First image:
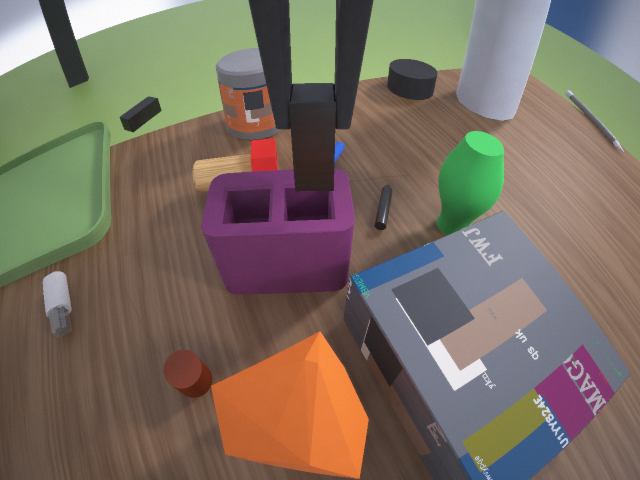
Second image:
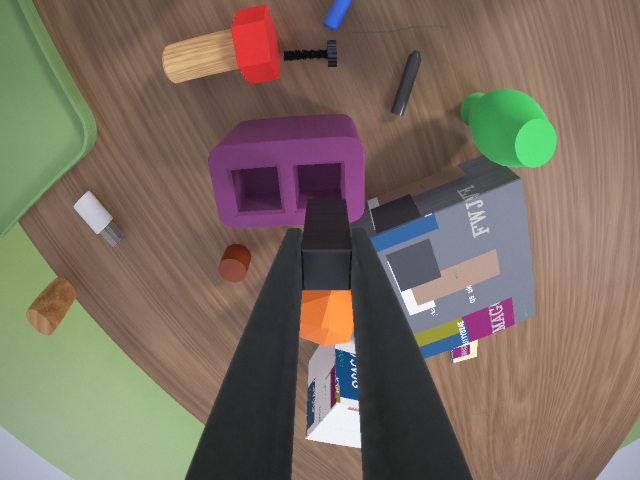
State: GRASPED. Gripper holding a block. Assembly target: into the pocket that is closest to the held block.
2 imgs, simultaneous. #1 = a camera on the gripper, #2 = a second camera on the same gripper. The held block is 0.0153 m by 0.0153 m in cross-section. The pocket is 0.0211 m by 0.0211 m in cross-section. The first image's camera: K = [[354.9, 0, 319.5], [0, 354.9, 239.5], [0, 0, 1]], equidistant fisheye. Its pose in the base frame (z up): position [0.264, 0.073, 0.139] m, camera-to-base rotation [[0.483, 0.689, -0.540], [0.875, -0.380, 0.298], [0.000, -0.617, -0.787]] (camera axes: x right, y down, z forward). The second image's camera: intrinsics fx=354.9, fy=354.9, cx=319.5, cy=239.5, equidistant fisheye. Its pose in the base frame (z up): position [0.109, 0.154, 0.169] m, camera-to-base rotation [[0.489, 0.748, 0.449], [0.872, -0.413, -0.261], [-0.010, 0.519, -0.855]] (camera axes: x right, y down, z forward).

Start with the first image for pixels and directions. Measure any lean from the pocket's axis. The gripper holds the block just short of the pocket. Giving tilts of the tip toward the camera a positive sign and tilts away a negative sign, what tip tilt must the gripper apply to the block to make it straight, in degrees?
-2.2°
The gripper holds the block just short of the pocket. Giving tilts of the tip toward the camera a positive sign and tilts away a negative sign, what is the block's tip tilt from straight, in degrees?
+2.2°
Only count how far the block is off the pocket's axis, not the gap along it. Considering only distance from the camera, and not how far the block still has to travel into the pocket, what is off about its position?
It is too close to the camera
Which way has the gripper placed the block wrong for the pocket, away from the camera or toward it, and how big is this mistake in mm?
Toward the camera, 5 mm.
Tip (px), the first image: (314, 179)
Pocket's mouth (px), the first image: (307, 200)
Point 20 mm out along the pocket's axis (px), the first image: (305, 167)
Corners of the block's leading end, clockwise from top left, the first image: (298, 169), (331, 169), (332, 191), (296, 191)
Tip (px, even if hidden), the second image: (326, 216)
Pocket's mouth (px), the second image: (318, 187)
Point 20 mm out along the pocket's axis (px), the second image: (317, 207)
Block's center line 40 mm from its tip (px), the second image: (326, 271)
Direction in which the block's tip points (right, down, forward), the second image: [0.02, -0.49, 0.87]
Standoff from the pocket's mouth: 18 mm
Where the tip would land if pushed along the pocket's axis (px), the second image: (326, 198)
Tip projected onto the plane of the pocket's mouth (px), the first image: (315, 208)
